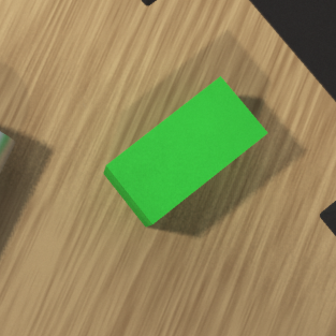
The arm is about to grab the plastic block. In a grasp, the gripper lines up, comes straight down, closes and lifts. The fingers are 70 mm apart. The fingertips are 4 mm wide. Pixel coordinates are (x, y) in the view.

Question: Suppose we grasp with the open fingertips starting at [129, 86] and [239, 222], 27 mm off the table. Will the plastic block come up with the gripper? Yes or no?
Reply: Yes
